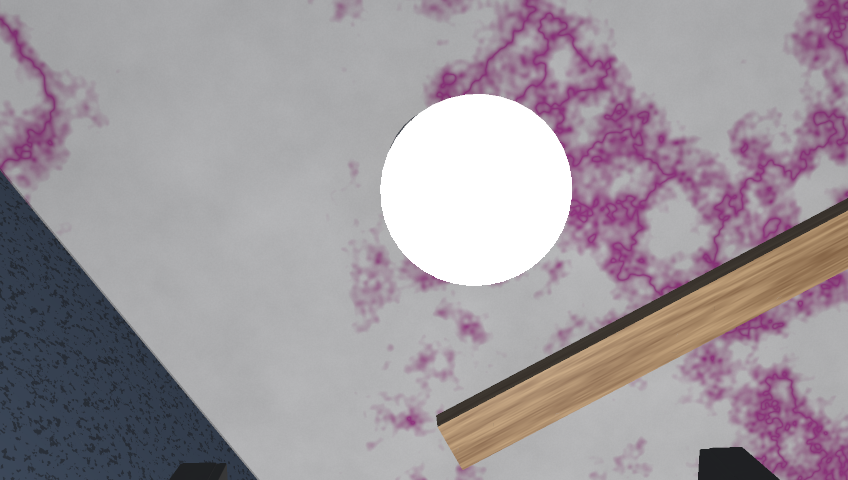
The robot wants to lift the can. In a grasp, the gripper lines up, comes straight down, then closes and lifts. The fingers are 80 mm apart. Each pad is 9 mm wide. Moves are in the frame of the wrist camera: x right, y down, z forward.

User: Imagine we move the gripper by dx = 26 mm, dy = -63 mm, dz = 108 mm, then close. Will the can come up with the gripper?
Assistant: No

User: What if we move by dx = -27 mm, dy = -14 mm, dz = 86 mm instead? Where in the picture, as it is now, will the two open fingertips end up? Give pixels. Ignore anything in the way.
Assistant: (222, 332) and (490, 326)
